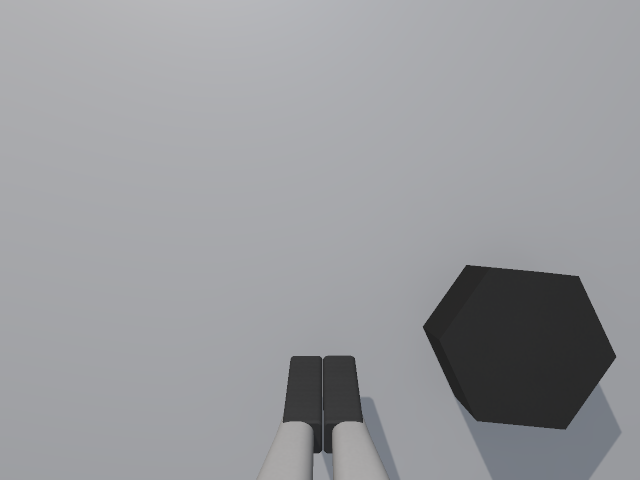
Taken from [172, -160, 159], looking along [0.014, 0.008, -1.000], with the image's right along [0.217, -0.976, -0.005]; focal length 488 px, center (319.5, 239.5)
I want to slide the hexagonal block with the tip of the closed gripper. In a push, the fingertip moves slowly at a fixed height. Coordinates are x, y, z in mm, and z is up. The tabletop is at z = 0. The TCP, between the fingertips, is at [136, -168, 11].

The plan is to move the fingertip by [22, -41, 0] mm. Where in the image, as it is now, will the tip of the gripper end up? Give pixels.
[472, 327]

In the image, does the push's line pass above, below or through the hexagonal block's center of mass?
Above it

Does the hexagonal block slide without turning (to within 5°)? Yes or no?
No

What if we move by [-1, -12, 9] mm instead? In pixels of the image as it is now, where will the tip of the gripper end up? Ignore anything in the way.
[361, 390]
